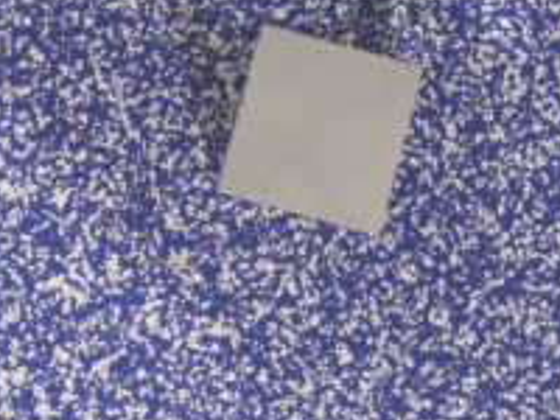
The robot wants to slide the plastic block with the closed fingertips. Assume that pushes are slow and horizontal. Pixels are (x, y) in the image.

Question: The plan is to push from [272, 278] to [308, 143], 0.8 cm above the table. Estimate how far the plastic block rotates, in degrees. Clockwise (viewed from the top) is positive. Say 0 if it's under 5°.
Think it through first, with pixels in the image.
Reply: In the image, it goes mostly up.
The center of mass is at [315, 132]. Projected to the push's height, it's at [311, 134].
The push's line passes through the center of mass.
Pushing up, through the center of mass, slides it with almost no turn.
Answer: 0
